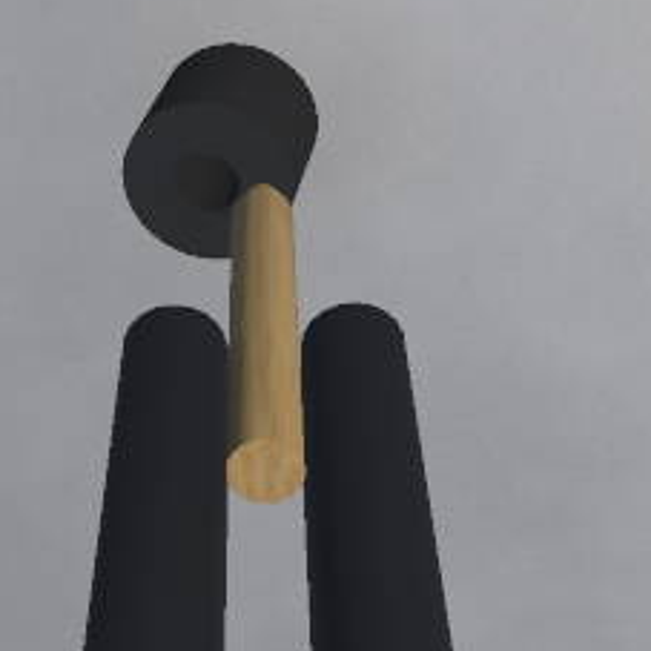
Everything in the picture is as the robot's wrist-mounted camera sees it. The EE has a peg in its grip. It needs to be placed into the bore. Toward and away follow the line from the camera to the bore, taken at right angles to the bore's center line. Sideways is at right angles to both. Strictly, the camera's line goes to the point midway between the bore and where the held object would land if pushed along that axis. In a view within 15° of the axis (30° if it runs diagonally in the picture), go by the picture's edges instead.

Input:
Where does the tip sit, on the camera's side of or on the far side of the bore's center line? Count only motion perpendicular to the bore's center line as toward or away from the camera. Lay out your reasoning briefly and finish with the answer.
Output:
Tip at (262, 198), bore at (207, 182)
Gap along the axis ≈ 7.9 mm
Pushed straight in, it lands at (274, 169)
Its miss has a component of 39.6 px towards the camera
Scale that way ≈ 7.07 px/mm
Offset = 39.6 / 7.07 = 5.6 mm
Final answer: camera's side
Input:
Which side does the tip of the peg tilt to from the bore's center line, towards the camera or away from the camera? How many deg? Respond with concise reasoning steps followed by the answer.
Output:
Tip at (262, 198)
50 mm back along its center line: (265, 454)
If it were straight, that would be at (159, 448)
The difference has a component of 31.5 px towards the camera
At about 8.78 px/mm, that's 31.5 / 8.78 = 3.6 mm
Its tail end leans asin(3.6 / 50) = 4° that way, so its tip points away from the camera
Final answer: away, 4°
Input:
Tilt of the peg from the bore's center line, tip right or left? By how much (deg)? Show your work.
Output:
Tip at (262, 198)
50 mm back along its center line: (265, 454)
If it were straight, that would be at (159, 448)
The difference has a component of 98.2 px right
At about 10.97 px/mm, that's 98.2 / 10.97 = 9.0 mm
Its tail end leans asin(9.0 / 50) = 10° that way, so its tip points left
Final answer: left, 10°
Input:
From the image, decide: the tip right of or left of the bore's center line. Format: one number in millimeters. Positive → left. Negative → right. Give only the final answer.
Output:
-6.9
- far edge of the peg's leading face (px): (256, 212)
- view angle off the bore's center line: 30°
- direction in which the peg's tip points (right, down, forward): [-0.01, -0.43, 0.90]
